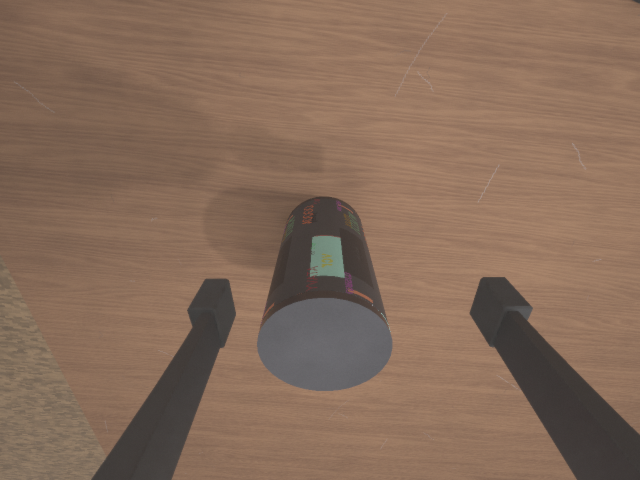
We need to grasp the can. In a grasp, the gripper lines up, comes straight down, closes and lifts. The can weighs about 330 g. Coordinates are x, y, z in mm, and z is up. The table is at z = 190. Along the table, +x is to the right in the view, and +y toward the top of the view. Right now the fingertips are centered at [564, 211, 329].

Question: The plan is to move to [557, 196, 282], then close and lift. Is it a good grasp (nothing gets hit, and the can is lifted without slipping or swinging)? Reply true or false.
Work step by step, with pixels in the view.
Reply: Open fingertips: [247, 258] and [410, 257]
Their height above the table: 92 mm
Way in: clear.
The fingers overlap it by 30 mm from their tips.
They meet a corner or a slope.
That's too steep for friction to hold.
Answer: false

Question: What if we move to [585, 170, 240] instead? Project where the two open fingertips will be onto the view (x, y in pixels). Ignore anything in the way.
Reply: [306, 257] and [429, 256]

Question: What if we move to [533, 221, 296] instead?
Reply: [178, 228] and [371, 226]

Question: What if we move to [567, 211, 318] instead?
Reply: [248, 277] and [467, 276]

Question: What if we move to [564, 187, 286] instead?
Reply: [262, 277] and [424, 276]

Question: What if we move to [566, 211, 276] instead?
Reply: [264, 228] and [429, 226]

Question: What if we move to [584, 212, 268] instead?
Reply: [299, 220] and [458, 219]

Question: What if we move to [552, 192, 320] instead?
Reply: [215, 317] and [420, 316]
